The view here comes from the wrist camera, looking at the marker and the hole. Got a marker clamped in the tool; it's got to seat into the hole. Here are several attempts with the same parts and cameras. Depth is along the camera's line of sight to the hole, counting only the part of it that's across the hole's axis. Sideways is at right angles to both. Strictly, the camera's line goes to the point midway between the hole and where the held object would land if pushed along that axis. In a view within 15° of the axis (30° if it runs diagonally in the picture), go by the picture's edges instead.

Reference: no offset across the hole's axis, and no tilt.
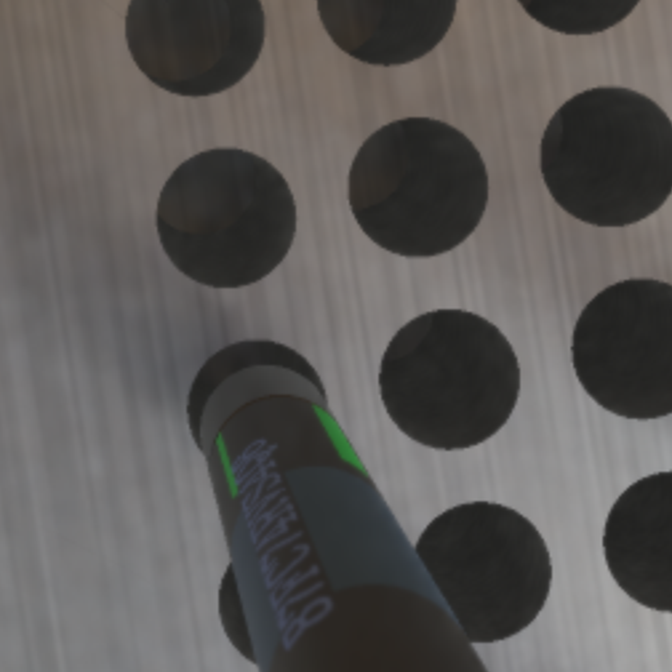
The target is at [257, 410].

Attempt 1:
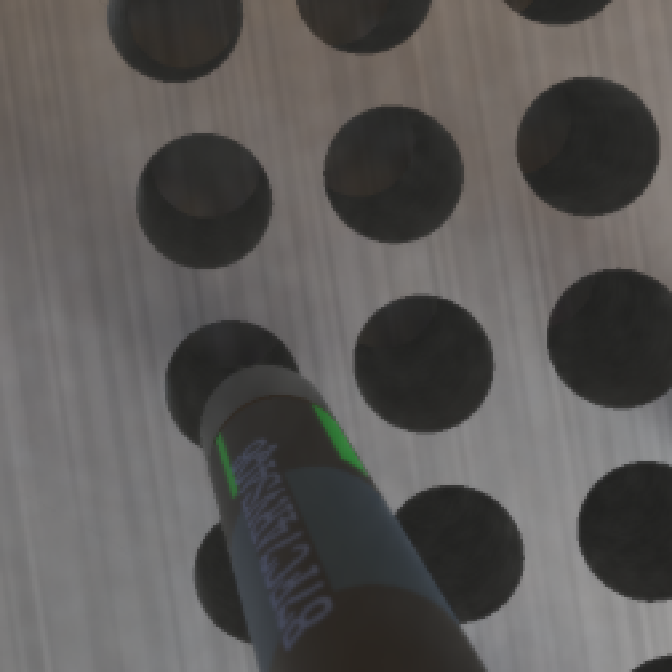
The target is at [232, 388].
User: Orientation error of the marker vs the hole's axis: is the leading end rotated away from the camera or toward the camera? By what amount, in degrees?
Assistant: 0 degrees
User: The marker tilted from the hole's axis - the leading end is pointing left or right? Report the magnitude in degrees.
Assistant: left, 5 degrees
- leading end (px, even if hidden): [265, 428]
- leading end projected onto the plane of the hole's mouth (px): [261, 399]

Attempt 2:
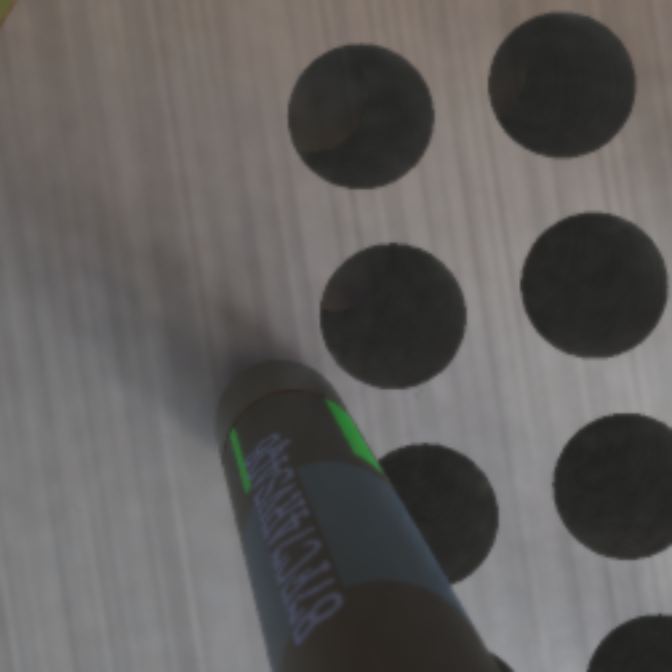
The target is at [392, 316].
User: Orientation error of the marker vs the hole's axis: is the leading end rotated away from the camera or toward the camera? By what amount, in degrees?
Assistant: 0 degrees
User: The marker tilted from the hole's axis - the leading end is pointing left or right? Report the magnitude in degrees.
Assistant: 0 degrees
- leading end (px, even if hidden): [279, 422]
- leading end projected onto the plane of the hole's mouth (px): [278, 420]

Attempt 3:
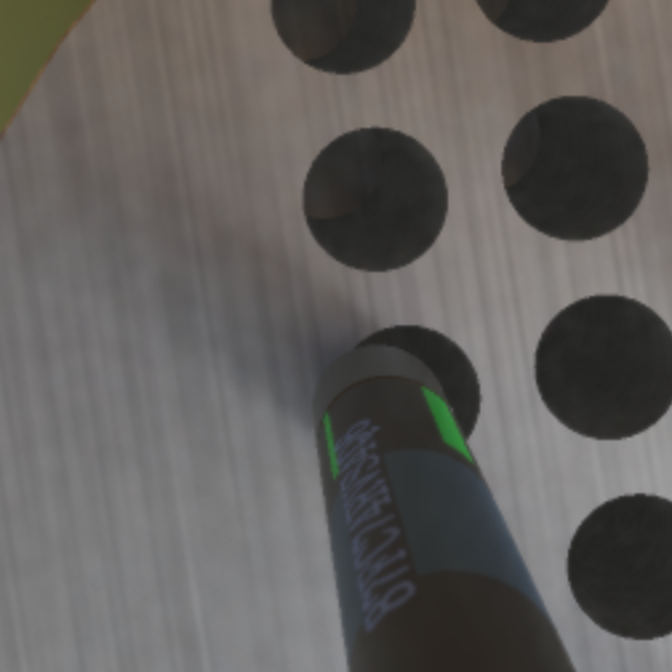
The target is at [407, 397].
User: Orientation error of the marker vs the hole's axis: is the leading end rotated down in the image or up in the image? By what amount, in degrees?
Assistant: up, 1 degree
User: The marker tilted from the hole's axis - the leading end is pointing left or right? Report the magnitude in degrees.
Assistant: right, 5 degrees
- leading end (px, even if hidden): [378, 408]
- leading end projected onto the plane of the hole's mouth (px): [373, 400]

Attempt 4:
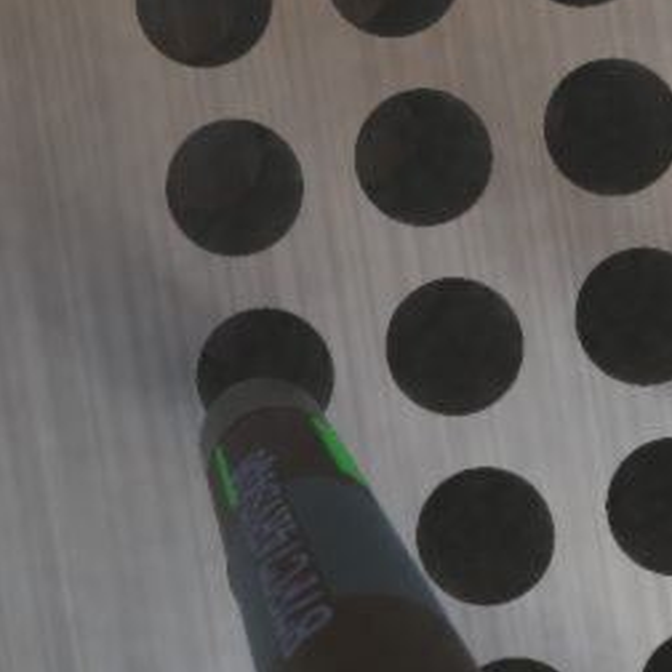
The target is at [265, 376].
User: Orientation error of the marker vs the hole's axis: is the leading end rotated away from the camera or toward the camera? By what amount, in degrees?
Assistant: away, 1 degree
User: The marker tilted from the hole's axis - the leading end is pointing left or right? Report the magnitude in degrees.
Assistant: 0 degrees
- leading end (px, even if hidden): [263, 440]
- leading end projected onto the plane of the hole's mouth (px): [253, 415]

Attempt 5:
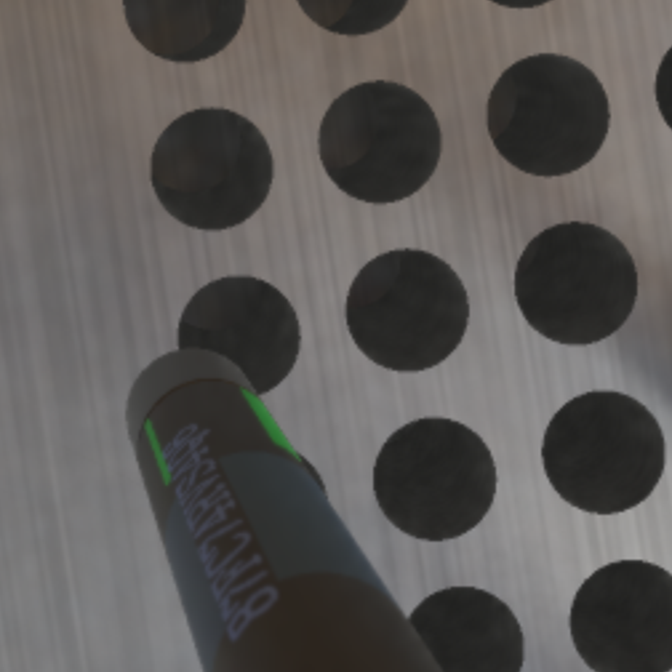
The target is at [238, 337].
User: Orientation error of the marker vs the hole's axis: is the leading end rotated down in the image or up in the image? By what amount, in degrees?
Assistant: up, 1 degree
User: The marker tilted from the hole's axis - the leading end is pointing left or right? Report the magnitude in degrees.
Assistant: left, 4 degrees
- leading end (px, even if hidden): [189, 411]
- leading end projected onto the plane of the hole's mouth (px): [174, 346]

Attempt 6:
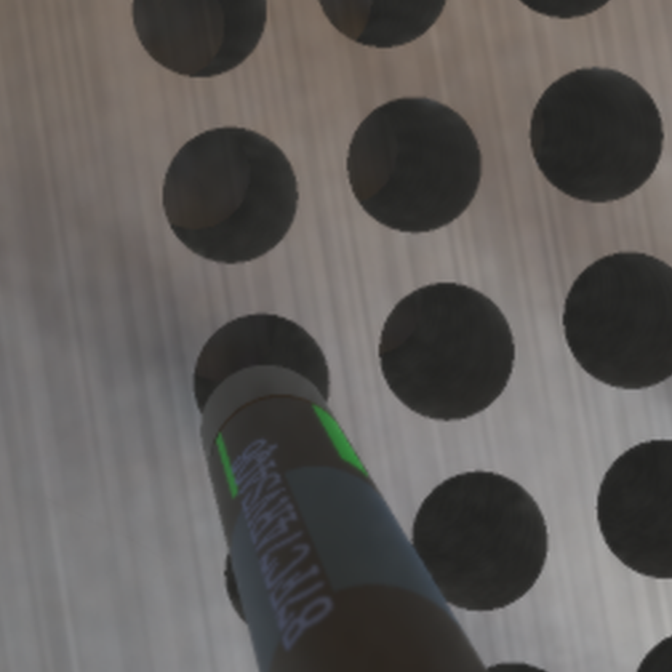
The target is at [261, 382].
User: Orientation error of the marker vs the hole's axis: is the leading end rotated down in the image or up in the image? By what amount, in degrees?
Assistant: up, 3 degrees
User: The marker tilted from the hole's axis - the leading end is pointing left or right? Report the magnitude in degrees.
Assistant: right, 2 degrees
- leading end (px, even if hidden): [265, 428]
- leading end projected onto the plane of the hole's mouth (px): [250, 405]
